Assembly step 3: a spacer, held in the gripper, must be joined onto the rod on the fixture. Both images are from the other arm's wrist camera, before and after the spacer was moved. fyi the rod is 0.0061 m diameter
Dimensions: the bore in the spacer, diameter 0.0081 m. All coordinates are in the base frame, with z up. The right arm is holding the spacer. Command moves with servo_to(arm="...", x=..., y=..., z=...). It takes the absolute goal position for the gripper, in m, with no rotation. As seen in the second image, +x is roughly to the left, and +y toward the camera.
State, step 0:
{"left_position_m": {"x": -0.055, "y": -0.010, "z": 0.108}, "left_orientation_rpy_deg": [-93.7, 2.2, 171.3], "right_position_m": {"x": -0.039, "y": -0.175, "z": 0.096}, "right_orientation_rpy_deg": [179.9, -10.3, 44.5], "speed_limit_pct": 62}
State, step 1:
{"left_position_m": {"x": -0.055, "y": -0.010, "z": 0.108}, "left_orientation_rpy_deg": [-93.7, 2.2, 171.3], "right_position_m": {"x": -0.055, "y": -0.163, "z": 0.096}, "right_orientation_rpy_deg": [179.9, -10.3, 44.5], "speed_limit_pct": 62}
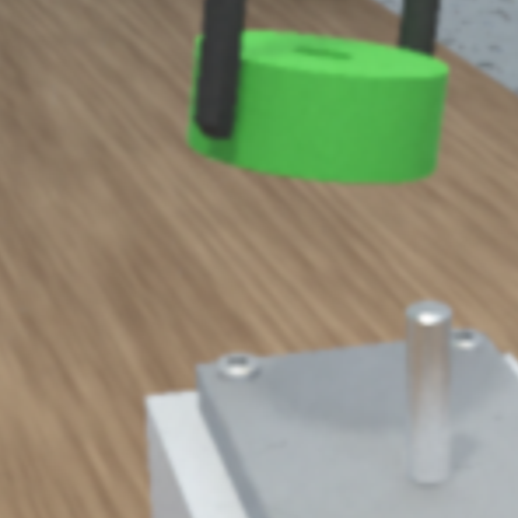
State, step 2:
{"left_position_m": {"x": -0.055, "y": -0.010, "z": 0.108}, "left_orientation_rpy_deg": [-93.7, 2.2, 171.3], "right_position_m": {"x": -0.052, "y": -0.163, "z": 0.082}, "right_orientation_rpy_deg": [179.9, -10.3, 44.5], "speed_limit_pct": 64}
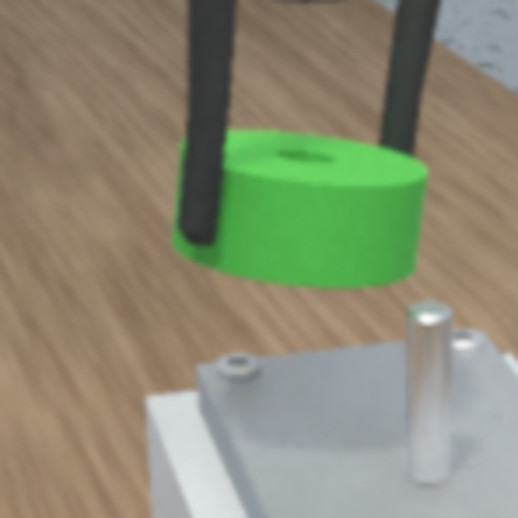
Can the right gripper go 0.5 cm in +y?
servo_to(arm="right", x=-0.052, y=-0.158, z=0.082)

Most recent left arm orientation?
[-93.7, 2.2, 171.3]
